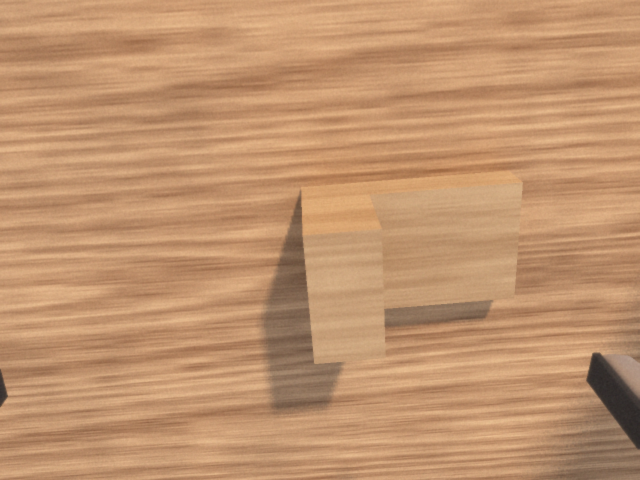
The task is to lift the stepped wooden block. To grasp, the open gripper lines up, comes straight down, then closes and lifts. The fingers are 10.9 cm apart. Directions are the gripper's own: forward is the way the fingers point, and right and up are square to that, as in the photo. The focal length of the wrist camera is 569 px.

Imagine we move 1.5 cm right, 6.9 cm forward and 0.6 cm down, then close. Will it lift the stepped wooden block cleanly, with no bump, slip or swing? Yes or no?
Yes

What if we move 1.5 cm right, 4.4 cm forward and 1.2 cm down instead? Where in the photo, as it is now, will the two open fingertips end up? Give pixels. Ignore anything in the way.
(150, 312) and (556, 303)

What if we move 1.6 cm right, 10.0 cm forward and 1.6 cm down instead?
(192, 241) and (493, 236)

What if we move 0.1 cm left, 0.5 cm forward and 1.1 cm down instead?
(21, 411) and (560, 396)
